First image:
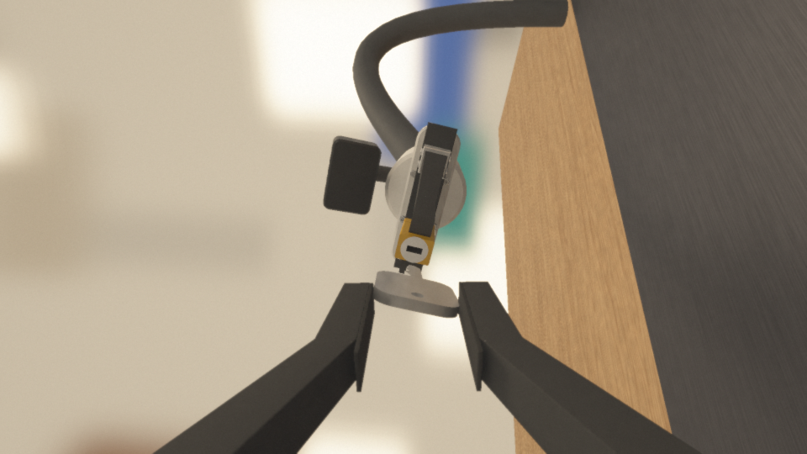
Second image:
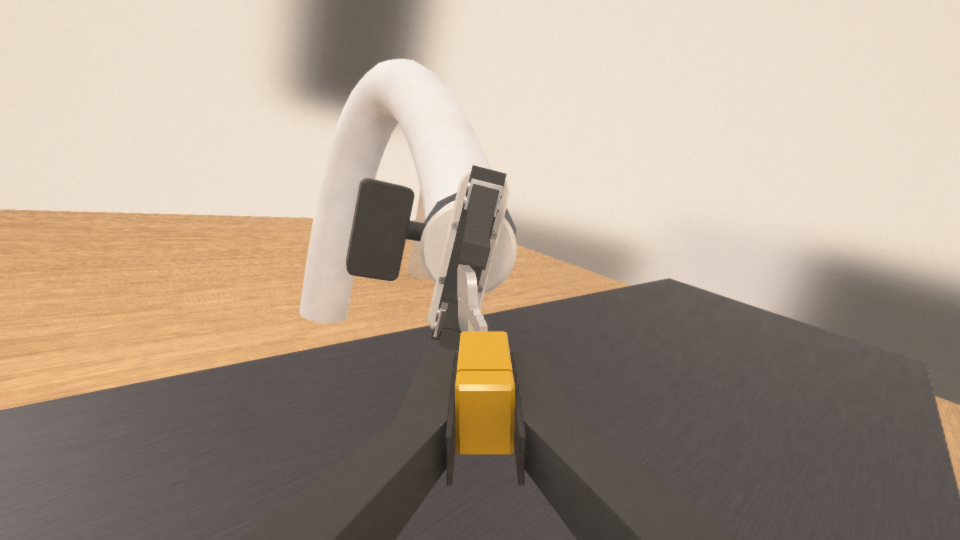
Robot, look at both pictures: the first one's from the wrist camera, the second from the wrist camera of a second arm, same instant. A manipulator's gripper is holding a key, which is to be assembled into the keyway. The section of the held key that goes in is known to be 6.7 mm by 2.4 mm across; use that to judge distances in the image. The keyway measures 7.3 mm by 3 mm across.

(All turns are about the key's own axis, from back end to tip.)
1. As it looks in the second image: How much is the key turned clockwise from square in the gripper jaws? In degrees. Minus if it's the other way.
-14
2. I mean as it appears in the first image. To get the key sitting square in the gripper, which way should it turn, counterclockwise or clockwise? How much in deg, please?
counterclockwise, 14°
